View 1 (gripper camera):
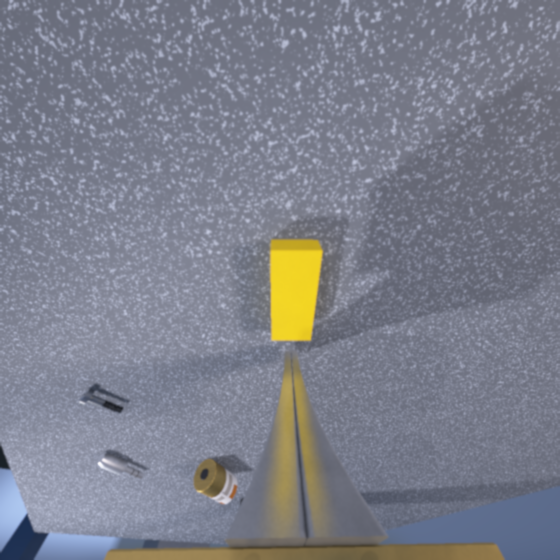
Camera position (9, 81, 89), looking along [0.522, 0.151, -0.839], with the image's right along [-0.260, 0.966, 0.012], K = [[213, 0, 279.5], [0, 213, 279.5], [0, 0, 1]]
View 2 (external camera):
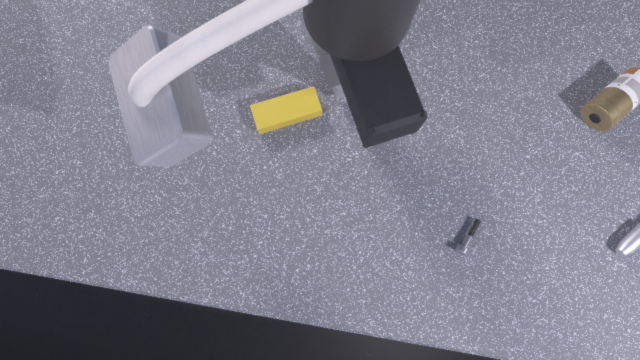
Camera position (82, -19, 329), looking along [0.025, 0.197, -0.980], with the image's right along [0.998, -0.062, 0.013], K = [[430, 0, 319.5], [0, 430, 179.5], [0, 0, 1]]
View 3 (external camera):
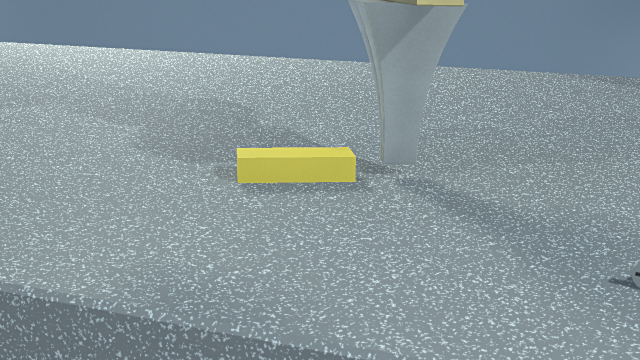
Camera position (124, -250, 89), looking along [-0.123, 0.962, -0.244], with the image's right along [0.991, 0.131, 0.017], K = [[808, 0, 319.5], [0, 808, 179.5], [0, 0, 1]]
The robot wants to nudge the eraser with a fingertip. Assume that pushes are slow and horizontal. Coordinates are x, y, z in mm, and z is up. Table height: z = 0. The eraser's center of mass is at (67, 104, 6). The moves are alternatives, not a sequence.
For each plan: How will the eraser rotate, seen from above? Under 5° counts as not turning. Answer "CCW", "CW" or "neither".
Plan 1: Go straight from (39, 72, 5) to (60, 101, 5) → CW
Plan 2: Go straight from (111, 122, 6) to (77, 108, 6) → neither
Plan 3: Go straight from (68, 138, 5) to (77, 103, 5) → CW
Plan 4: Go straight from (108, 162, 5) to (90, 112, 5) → CW
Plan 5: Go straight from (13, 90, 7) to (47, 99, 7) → neither
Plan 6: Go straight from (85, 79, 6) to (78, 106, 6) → CCW
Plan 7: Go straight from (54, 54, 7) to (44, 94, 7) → CW
